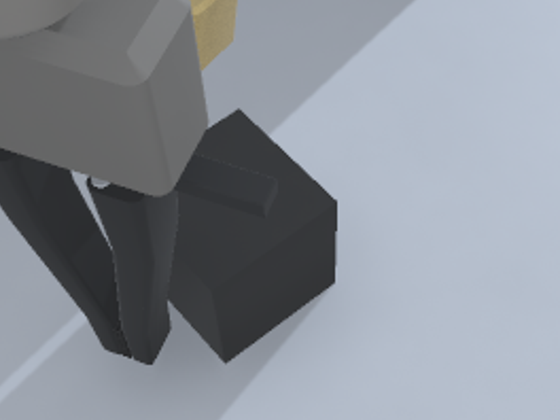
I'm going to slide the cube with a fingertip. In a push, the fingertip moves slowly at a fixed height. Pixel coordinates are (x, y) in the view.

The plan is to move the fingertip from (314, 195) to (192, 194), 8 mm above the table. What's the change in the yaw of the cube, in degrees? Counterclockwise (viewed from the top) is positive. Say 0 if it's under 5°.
39
